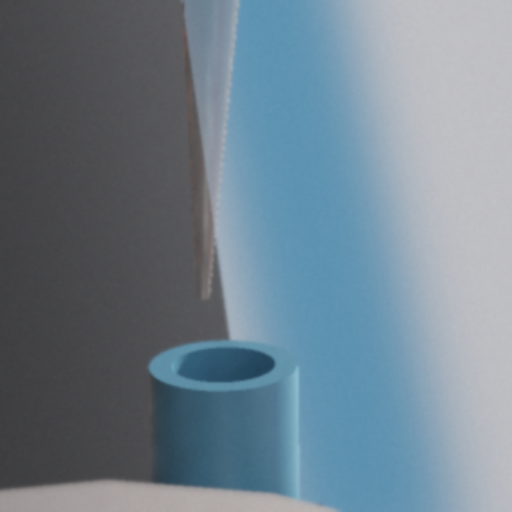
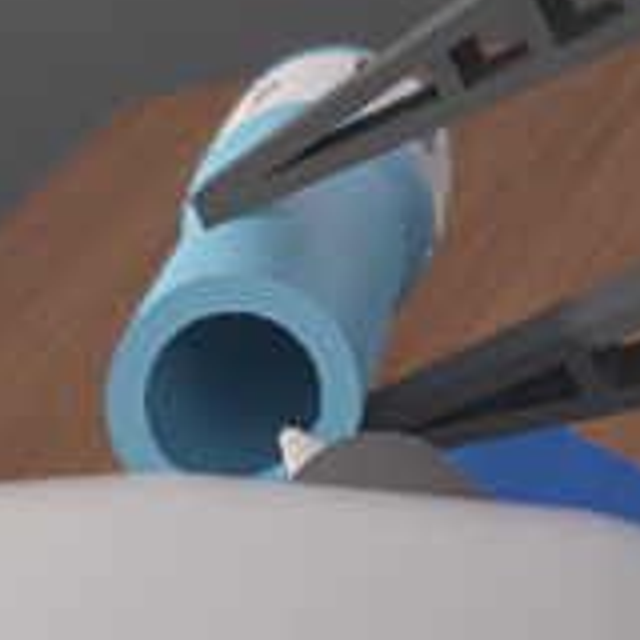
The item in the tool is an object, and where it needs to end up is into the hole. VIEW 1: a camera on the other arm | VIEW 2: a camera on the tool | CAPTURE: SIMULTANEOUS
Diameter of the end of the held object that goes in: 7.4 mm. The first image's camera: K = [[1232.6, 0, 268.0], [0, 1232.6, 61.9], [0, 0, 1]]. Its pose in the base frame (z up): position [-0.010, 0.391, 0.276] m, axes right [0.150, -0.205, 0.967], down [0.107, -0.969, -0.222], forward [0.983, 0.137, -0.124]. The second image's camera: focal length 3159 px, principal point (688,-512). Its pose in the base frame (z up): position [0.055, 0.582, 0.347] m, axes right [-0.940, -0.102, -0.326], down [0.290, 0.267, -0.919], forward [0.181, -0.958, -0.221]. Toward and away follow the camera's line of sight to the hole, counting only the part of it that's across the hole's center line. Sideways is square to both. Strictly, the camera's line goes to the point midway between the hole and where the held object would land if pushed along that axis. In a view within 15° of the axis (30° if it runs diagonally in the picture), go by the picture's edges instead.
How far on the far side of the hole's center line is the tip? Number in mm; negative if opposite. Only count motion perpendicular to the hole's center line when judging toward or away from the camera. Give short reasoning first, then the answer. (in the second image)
The second image: tip at (290,437), hole at (233,400)
The first image: tip at (203,296), hole at (223,364)
Let g be the gap along the axis, d the offset away from the second image's camera, and s the offset to the right in the second image
s ≈ 5.0 mm
In the second image it looks 0.8 mm out along the axis: 0.29 g + 0.96 d - 0.03 s = 0.8
In the first image it looks 8.3 mm out along the axis: 0.94 g + 0.25 d - 0.21 s = 8.3
Solving: g = 10.5 mm, d = -2.2 mm
Answer: -2.2

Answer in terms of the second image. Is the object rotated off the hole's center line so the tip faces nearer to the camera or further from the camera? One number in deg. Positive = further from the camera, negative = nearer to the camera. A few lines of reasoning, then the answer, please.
Tip at (290,437)
20 mm back along its center line: (321,476)
If it were straight, that would be at (258,526)
The difference has a component of 66.7 px nearer to the camera
At about 15.21 px/mm, that's 66.7 / 15.21 = 4.4 mm
Its back end leans asin(4.4 / 20) = 13° that way, so its tip points further from the camera
Answer: +13

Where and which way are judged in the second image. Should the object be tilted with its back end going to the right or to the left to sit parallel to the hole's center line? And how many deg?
left, 8°

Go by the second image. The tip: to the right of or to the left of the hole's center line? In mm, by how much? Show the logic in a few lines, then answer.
Tip at (290,437), hole at (233,400)
Gap along the axis ≈ 10.4 mm
Pushed straight in, it lands at (305,397)
Its miss has a component of 65.7 px to the right
Scale that way ≈ 13.24 px/mm
Offset = 65.7 / 13.24 = 5.0 mm
Answer: right, 5.0 mm

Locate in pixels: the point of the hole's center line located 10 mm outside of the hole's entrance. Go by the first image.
(222,288)

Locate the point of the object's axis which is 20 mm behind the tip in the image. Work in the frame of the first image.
(206,149)

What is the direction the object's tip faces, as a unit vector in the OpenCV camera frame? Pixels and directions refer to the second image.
[-0.22, 0.16, 0.96]

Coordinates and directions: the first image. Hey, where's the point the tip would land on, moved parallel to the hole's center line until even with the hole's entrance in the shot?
(204,377)
